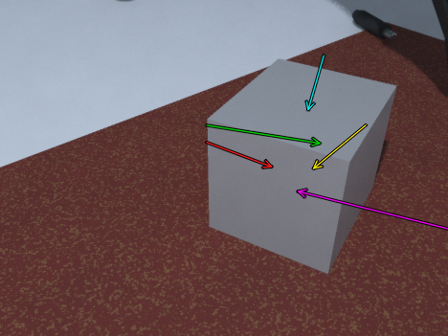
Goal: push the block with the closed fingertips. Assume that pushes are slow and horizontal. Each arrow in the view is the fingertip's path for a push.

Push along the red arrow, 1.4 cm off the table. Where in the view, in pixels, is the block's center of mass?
(301, 157)

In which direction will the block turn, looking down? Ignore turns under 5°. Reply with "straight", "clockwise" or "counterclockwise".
straight
